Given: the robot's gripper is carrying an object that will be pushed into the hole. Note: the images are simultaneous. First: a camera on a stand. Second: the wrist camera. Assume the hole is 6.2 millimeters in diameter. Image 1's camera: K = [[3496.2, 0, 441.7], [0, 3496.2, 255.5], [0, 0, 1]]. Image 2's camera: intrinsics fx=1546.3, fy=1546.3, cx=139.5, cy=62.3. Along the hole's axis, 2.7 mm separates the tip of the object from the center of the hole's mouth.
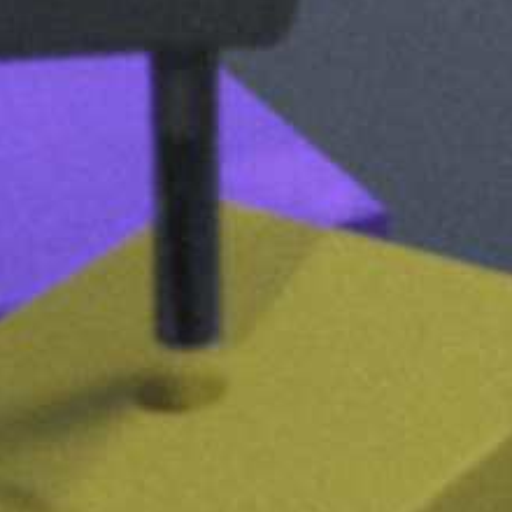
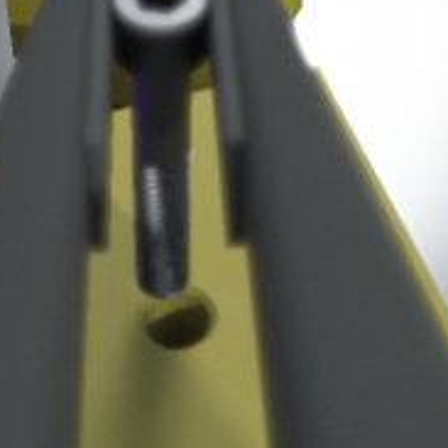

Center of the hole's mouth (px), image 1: (175, 387)
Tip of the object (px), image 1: (187, 336)
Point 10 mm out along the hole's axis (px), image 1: (164, 261)
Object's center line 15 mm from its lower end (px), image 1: (184, 142)
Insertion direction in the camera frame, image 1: [0.04, 0.89, 0.46]
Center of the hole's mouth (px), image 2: (176, 317)
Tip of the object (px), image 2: (162, 279)
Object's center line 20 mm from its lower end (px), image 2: (161, 118)
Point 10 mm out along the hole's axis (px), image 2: (175, 248)
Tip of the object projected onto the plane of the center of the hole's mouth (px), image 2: (163, 297)
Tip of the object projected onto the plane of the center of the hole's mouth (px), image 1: (190, 370)
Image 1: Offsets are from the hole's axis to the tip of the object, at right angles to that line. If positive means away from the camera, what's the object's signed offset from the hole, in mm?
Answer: +2.2 mm
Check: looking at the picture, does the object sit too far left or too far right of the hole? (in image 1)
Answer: Too far right
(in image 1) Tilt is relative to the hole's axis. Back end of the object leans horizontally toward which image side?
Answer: Right
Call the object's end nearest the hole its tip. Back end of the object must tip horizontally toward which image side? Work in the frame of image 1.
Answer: Left
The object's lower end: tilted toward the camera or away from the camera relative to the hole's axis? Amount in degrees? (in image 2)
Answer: 3.8° toward
